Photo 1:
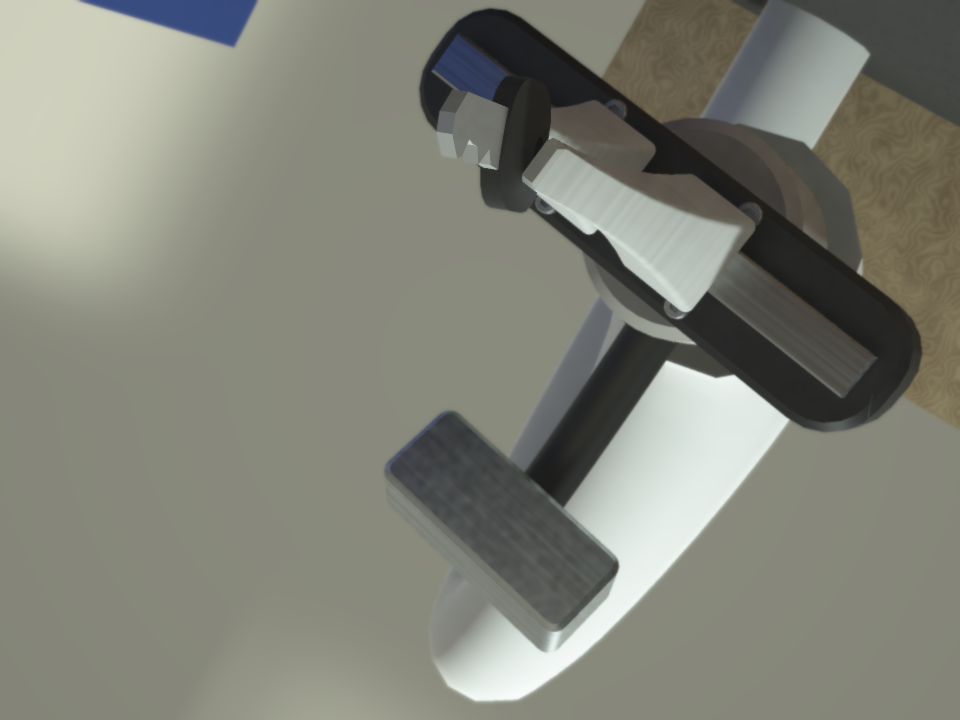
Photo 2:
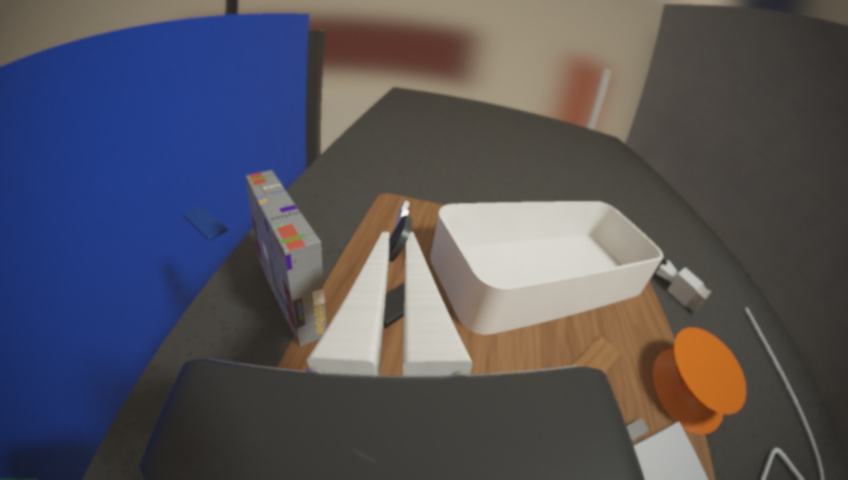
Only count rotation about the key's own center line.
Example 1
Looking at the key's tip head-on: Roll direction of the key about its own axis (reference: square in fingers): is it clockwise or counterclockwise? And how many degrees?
counterclockwise, 28°

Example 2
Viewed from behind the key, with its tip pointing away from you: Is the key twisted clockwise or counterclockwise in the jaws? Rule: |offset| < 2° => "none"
clockwise

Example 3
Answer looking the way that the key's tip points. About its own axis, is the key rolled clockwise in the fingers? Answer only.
yes

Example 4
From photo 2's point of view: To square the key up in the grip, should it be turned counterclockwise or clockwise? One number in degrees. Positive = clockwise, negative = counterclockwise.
-28
